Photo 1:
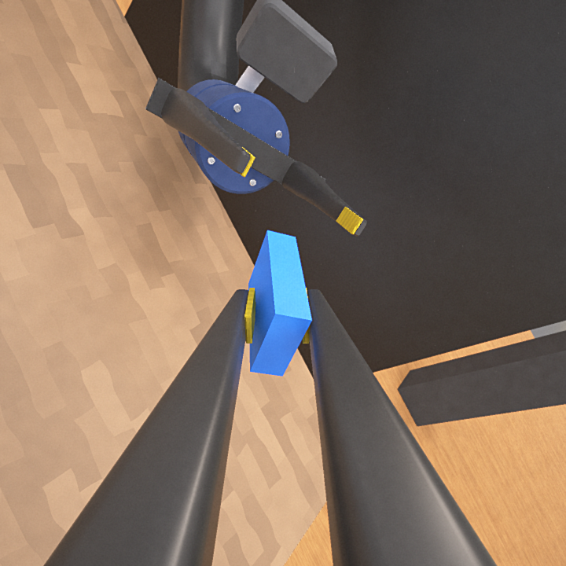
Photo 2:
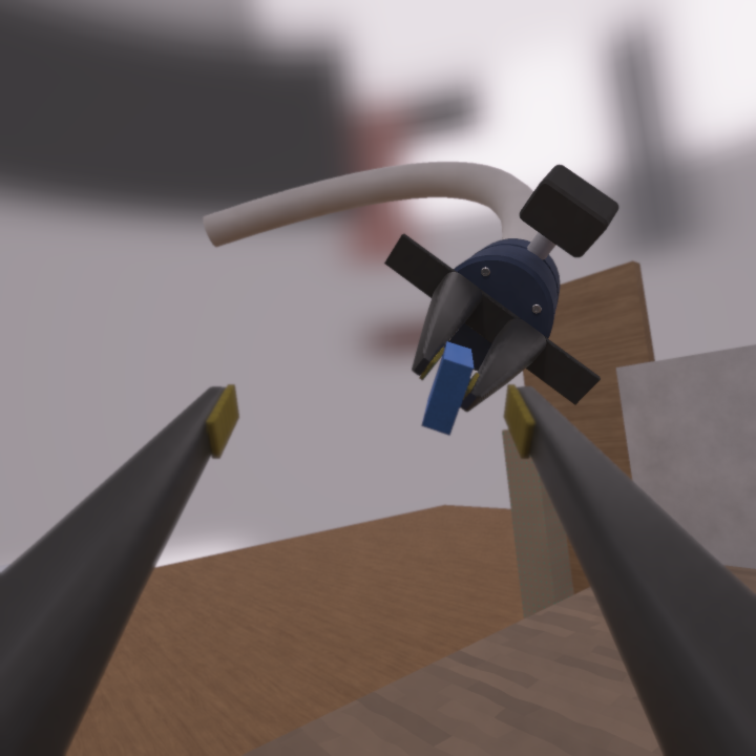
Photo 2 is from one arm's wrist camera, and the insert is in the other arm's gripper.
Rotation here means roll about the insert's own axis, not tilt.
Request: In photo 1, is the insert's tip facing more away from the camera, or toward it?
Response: away

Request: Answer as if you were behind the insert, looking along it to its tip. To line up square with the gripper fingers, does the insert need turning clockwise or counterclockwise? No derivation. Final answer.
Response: counterclockwise

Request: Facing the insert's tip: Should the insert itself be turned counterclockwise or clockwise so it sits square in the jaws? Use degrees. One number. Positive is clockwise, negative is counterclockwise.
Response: +18.6
